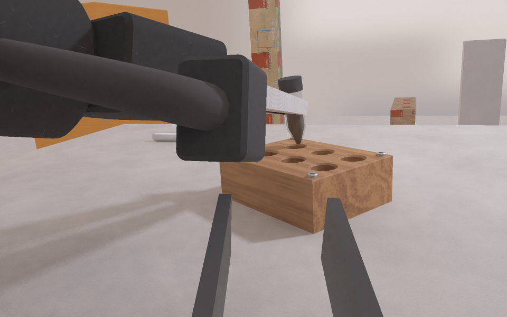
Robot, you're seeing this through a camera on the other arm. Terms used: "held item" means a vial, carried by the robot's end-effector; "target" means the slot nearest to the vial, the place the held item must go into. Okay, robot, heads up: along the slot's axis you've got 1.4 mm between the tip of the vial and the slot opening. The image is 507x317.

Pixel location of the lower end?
(298, 144)
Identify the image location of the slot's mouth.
(294, 146)
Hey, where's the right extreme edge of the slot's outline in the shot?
(305, 145)
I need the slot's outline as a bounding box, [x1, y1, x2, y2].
[284, 143, 305, 148]
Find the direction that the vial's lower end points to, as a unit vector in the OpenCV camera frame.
[0.16, 0.94, 0.31]
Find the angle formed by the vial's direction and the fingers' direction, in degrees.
70°
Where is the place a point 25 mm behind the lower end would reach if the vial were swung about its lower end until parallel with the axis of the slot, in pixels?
(297, 111)
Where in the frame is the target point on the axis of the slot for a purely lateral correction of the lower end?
(294, 144)
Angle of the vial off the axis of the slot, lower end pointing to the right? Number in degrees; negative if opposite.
+6
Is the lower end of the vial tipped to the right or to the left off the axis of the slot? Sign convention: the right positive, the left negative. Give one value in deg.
+6
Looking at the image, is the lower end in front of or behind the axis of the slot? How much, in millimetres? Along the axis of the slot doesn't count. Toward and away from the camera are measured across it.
Unclear from this view: somewhere between 11.0 mm in front and 4.0 mm behind. I'd look again from closer, or from another side.
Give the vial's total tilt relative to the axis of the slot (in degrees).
7°
